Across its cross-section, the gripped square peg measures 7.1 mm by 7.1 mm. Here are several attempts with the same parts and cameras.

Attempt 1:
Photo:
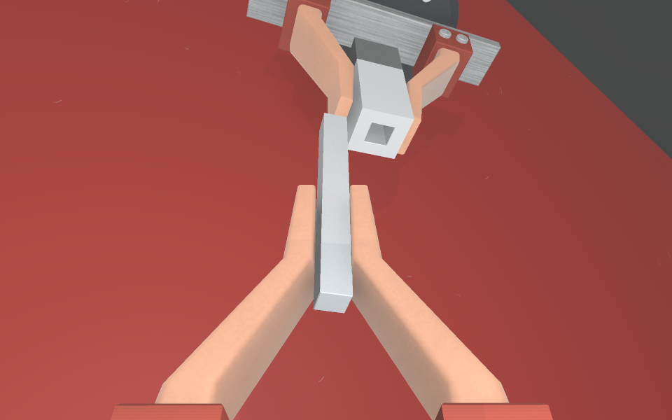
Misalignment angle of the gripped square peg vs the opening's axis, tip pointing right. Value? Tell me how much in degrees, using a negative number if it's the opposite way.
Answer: 1
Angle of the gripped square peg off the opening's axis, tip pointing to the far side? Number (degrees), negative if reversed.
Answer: 2
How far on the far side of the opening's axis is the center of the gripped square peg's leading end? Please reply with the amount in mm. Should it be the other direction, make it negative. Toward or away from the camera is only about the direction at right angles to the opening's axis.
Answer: -13
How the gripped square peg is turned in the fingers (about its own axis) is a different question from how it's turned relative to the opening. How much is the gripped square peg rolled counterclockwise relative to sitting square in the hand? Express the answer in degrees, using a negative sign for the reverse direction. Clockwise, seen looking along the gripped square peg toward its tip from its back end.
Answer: -13
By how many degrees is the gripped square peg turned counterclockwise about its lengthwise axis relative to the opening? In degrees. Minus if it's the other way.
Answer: 2
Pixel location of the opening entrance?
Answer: (379, 134)
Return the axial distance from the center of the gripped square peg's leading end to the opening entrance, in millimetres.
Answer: 8

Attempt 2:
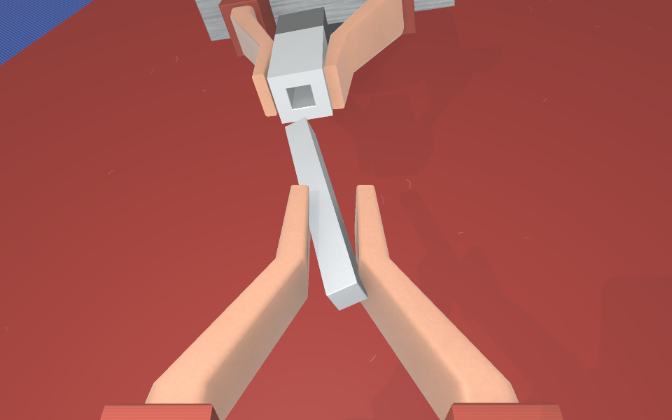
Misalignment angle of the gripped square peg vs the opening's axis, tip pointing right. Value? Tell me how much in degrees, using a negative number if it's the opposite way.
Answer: -12
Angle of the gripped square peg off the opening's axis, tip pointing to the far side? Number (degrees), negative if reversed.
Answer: 4
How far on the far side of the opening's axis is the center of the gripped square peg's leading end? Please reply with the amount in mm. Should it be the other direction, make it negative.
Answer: 1
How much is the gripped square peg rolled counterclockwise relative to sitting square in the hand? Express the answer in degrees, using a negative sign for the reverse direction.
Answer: 23
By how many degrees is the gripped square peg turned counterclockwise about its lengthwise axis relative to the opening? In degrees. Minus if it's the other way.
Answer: 12
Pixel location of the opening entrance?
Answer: (301, 97)
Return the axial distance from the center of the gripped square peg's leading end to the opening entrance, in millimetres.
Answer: 16

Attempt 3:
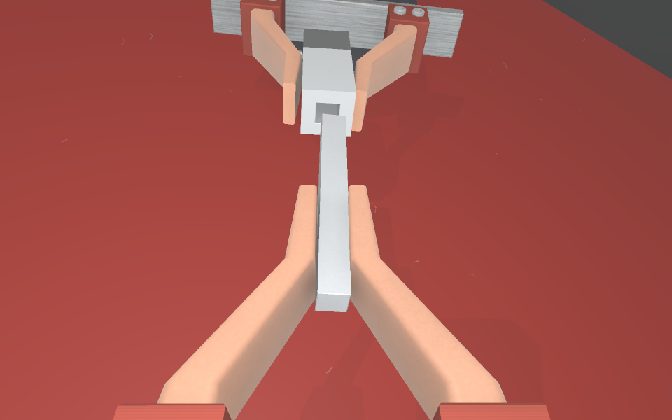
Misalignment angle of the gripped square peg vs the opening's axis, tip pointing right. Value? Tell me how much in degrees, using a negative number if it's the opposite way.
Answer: 2
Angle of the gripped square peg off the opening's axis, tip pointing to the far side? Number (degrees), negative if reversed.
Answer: -1
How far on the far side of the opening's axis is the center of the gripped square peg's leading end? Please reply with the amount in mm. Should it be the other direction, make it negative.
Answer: -7
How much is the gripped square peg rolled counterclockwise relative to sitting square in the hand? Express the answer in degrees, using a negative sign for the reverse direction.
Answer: -6
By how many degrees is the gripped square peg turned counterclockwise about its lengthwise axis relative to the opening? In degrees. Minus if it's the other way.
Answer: -2
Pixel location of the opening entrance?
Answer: (327, 113)
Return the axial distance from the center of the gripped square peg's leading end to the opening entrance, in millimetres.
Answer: 17

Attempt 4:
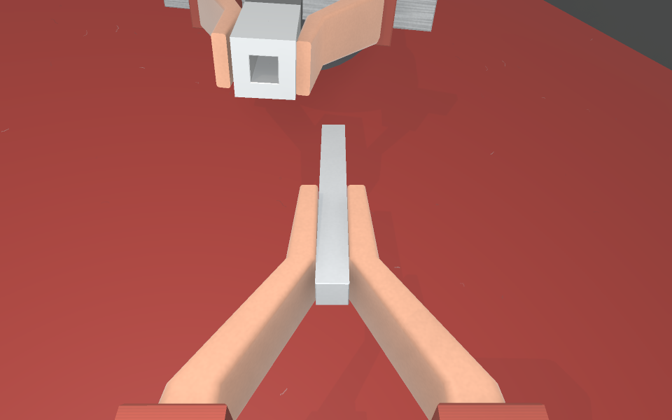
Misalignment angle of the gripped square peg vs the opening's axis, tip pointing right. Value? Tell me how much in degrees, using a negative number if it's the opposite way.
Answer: 1
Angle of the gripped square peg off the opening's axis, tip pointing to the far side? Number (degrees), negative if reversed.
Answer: 1
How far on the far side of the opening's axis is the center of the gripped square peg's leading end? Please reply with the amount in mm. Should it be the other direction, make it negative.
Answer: 18
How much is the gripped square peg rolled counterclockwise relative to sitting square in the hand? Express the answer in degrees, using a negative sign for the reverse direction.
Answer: 0
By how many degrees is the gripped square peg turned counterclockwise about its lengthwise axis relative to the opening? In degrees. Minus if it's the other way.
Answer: 3
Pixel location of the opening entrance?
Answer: (264, 70)
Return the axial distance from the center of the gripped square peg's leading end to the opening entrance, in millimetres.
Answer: 1

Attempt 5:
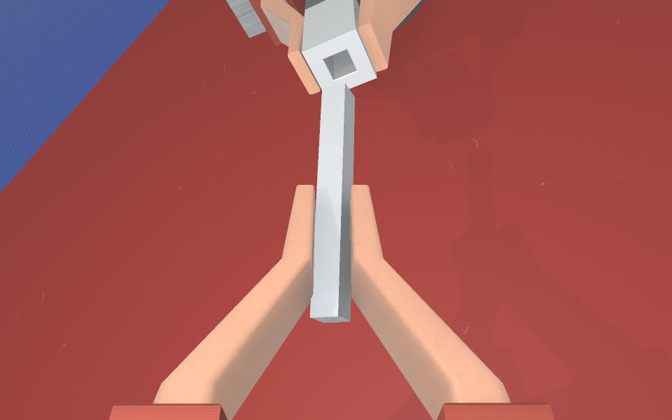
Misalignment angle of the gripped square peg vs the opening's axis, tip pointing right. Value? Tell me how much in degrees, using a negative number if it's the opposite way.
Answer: 3
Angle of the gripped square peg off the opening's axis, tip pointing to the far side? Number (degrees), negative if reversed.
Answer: -20
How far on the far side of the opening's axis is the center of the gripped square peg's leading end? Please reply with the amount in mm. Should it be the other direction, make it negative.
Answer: -2
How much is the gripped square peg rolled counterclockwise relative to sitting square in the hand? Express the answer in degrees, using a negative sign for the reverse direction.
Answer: 25
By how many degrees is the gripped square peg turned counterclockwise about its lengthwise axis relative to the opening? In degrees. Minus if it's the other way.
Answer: 0
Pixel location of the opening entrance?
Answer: (340, 65)
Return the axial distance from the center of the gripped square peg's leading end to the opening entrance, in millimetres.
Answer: 18

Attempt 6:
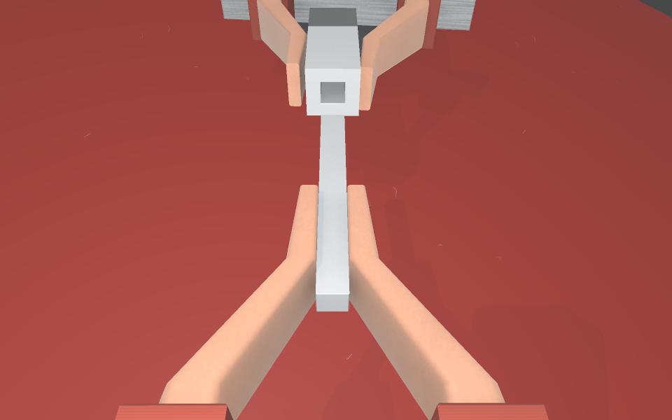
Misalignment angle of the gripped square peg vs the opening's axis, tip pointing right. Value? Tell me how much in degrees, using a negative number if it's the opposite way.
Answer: 0
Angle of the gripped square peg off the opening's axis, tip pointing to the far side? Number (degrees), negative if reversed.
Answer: 0
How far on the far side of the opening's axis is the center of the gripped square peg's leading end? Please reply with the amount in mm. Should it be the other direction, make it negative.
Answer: 0
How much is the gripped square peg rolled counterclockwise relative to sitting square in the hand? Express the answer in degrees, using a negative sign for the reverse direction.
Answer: 0
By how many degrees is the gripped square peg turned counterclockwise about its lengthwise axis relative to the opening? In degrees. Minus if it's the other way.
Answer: 0
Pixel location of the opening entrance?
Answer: (332, 93)
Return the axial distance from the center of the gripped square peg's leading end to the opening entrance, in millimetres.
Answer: 17

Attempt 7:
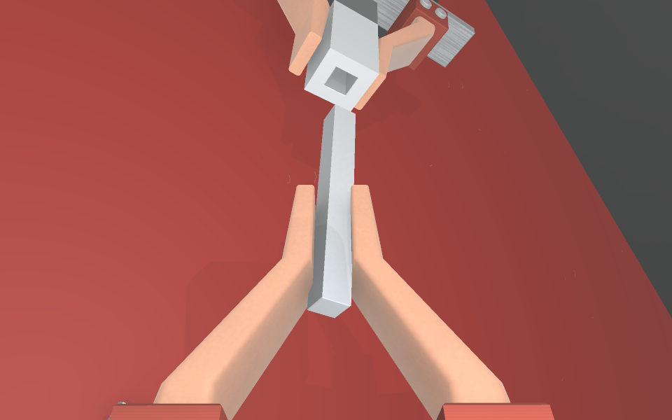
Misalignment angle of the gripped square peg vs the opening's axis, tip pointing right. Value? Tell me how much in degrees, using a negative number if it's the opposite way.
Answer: 0
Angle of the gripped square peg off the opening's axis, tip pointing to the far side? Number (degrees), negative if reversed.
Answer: 0
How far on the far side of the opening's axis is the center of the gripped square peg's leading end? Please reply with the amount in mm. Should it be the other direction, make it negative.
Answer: 0
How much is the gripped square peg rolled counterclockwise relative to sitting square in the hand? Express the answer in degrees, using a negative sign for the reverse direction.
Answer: -29
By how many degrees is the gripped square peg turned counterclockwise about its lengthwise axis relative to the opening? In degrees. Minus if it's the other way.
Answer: 0
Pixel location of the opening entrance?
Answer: (340, 81)
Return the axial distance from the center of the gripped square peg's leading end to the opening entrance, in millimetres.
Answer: 17
